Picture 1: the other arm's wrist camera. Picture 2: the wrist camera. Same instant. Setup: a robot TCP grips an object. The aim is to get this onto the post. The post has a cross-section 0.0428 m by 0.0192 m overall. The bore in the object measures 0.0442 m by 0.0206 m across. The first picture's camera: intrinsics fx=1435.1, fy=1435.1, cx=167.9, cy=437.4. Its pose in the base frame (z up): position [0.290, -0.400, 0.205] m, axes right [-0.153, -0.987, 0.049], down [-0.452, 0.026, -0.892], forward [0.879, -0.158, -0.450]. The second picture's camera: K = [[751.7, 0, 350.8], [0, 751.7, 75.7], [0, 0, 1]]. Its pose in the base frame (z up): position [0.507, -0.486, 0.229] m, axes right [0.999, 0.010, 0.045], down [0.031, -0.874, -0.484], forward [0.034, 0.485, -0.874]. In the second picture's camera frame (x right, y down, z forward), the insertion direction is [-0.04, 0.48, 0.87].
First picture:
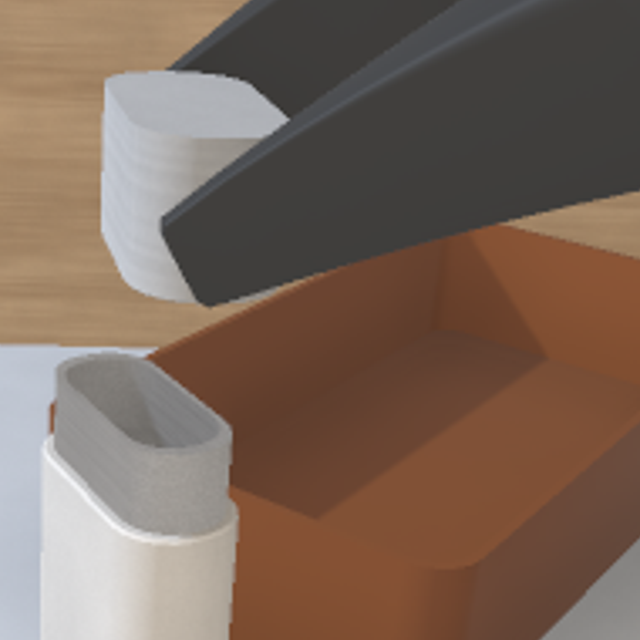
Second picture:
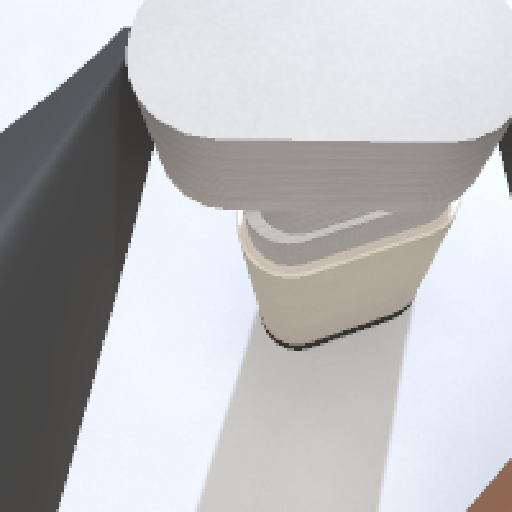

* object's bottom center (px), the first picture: [185, 254]
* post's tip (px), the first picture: [140, 400]
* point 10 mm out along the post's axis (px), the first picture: [142, 347]
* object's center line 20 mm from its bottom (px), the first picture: [192, 131]
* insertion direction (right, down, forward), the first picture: [-0.05, 0.89, 0.45]
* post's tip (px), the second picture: [354, 171]
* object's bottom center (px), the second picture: [323, 132]
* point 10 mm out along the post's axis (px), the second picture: [357, 150]
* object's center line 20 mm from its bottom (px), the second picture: [330, 66]
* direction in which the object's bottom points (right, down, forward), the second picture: [-0.08, 0.48, 0.87]
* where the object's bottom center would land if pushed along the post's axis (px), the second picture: [321, 199]
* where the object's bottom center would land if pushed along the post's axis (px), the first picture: [176, 414]

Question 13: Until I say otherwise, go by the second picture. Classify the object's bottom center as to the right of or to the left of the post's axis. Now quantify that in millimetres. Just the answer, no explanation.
left, 6 mm

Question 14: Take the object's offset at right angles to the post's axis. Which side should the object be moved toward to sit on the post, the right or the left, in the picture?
right

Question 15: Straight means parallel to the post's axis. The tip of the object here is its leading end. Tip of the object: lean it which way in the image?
Right

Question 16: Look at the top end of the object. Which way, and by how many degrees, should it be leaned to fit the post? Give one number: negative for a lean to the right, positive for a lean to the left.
+1.8°

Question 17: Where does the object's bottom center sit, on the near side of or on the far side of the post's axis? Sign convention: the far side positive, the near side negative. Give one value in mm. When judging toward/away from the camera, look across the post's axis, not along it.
-6

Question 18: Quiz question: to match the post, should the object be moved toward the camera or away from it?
Away from it

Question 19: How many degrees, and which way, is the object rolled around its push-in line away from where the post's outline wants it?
18.1° clockwise.

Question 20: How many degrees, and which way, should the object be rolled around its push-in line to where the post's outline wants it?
18.1° counterclockwise.

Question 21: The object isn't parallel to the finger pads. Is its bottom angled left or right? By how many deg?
left, 2.8°

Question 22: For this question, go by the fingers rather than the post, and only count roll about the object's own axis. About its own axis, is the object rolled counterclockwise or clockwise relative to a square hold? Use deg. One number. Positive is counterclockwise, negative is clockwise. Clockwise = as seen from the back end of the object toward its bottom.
0.0

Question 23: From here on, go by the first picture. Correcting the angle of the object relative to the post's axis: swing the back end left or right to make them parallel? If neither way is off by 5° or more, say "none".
none
